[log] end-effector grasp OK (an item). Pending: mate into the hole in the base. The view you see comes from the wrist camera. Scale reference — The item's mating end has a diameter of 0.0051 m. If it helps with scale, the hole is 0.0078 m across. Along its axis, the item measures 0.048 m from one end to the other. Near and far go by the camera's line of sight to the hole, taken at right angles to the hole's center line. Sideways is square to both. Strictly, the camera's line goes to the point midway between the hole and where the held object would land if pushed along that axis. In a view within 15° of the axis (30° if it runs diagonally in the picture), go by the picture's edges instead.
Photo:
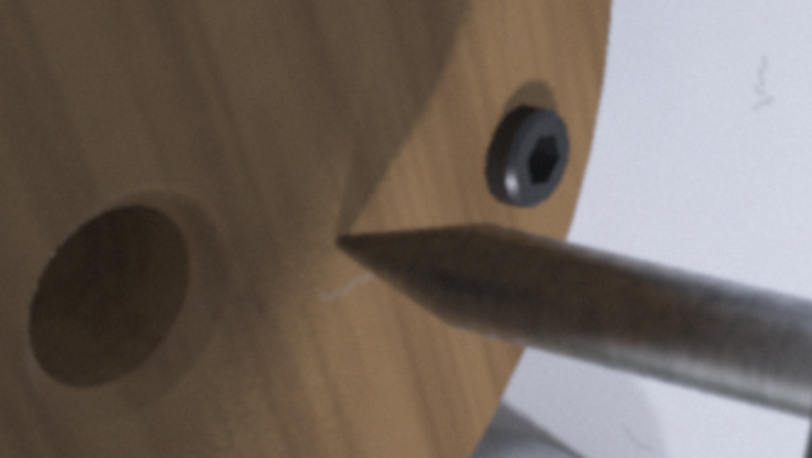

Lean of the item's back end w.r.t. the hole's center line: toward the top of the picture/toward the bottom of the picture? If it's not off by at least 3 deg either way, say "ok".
ok
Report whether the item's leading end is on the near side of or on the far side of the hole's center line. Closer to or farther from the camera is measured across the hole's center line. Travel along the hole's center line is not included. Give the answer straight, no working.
far side
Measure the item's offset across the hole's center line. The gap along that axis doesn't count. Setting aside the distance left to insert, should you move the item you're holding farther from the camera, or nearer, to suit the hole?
Nearer
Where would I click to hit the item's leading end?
x=340, y=242
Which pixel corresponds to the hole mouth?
x=135, y=301
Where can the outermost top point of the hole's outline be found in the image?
x=172, y=212
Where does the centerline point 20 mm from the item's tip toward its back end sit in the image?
x=698, y=331
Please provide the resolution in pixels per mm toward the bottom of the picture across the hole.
25.4
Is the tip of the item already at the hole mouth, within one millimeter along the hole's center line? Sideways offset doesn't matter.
yes
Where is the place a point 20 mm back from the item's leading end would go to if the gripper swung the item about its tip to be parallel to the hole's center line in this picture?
x=698, y=331
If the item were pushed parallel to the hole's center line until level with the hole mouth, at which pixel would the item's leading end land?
x=338, y=242
